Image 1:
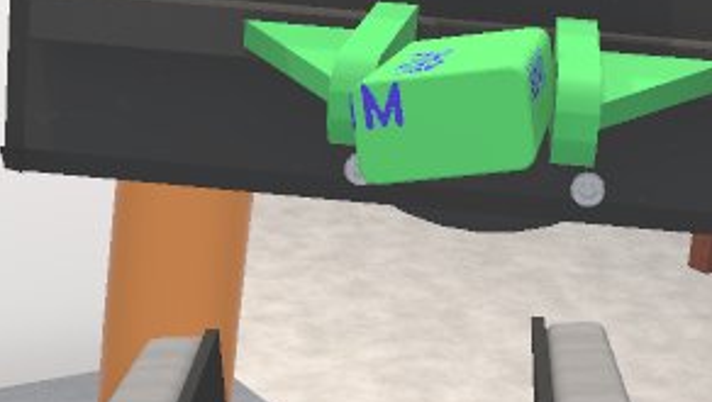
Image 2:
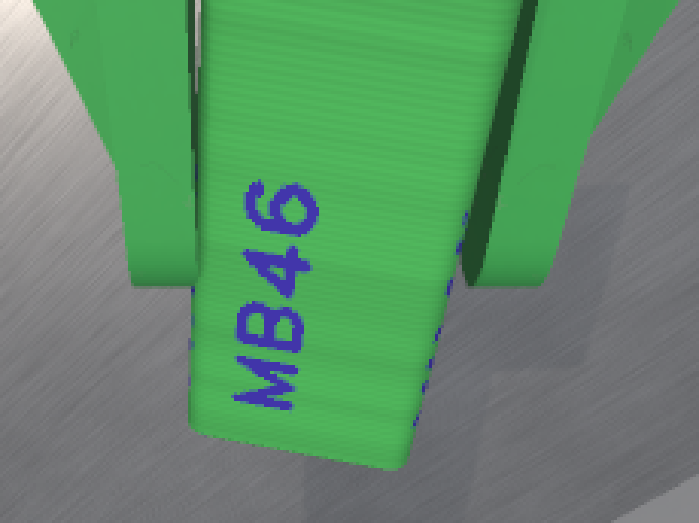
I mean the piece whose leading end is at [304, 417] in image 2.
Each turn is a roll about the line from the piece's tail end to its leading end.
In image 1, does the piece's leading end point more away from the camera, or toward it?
Toward
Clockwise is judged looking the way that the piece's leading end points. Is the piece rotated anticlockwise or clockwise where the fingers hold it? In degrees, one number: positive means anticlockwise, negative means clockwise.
-12
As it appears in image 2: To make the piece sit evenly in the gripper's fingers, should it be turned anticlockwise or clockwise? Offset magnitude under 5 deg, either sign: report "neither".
Anticlockwise
